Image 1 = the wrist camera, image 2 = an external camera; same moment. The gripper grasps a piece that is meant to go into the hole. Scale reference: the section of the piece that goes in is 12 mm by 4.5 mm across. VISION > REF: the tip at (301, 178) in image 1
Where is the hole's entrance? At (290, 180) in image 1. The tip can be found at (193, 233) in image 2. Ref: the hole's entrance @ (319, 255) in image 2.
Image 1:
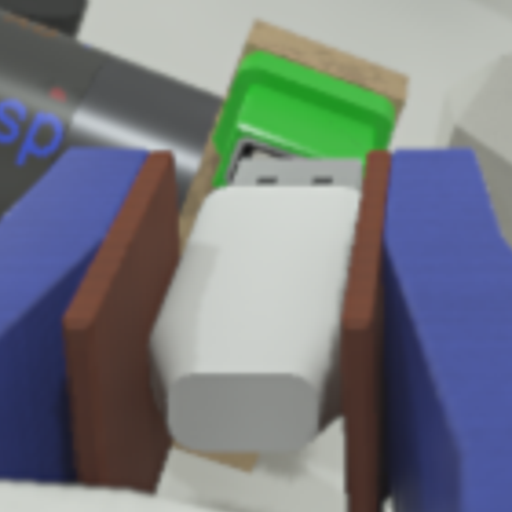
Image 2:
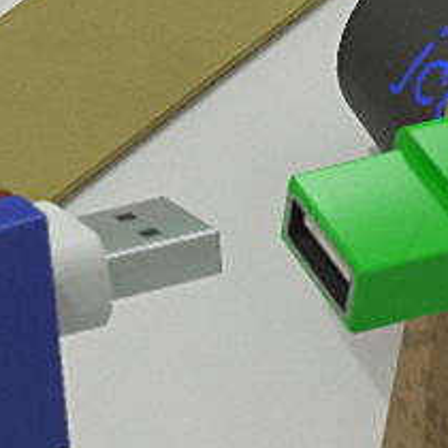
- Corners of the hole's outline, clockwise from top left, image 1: (244, 140), (353, 180), (336, 220), (228, 181)
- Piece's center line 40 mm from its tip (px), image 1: (247, 395)
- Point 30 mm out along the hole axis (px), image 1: (254, 314)
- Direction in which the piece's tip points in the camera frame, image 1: [0.00, -0.32, 0.95]
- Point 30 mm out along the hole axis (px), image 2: (37, 325)
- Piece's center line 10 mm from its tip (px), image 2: (98, 257)
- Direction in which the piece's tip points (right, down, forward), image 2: [0.94, -0.24, 0.23]
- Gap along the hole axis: 14.4 mm
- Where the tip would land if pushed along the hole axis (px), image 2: (329, 200)
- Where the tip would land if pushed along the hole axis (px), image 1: (315, 125)
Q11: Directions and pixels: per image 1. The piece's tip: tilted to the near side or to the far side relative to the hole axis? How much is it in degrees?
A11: 0 degrees
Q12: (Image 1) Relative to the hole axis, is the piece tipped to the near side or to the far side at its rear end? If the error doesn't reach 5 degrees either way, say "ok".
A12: ok
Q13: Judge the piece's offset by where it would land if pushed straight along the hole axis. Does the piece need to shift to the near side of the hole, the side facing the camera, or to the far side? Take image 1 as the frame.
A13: far
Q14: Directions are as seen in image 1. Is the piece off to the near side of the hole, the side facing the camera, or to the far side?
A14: near
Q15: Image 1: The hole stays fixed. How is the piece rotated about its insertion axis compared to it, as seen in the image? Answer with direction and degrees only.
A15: counterclockwise 22 degrees
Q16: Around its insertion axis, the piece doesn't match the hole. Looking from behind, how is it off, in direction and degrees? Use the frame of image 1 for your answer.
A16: Counter-clockwise by 22°
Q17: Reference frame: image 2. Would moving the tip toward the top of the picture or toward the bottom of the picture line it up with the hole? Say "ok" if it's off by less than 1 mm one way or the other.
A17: Down
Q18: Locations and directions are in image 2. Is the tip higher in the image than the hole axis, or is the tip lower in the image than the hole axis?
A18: Higher
